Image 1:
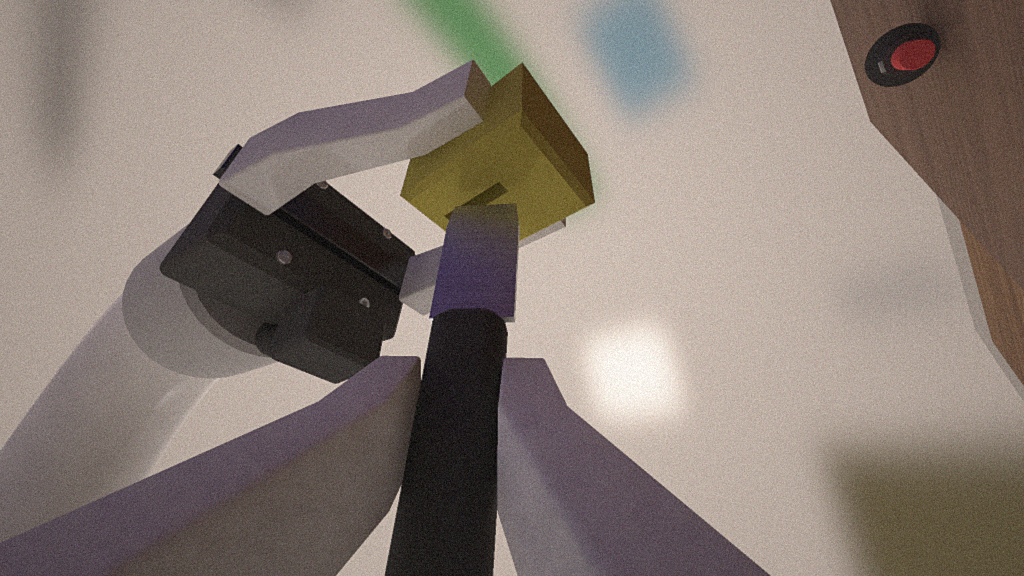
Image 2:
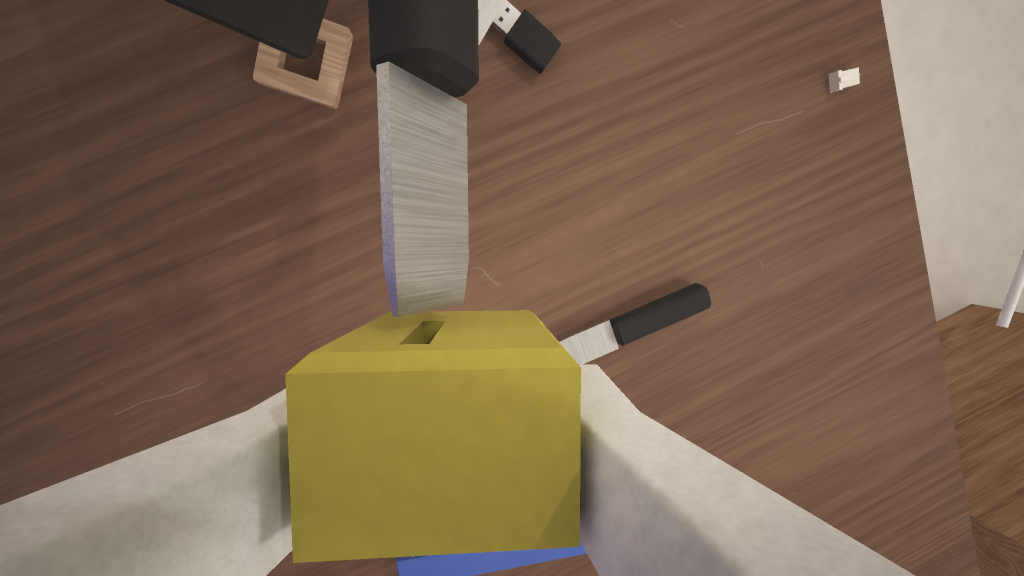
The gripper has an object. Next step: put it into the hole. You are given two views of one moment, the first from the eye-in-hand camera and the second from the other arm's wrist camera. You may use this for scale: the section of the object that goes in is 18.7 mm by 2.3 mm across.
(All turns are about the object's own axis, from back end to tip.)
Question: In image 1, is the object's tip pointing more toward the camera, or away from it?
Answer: away
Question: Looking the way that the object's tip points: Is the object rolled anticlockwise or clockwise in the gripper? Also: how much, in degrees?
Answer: anticlockwise, 6 deg
